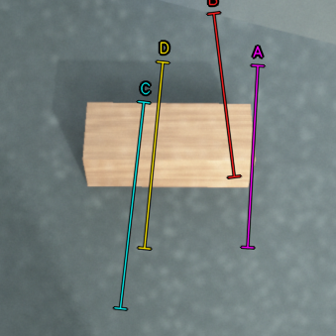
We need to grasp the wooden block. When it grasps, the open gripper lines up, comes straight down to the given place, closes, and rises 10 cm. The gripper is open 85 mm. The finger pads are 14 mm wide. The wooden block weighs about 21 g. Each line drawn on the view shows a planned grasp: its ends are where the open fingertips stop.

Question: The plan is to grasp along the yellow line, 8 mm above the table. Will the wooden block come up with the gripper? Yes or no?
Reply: Yes
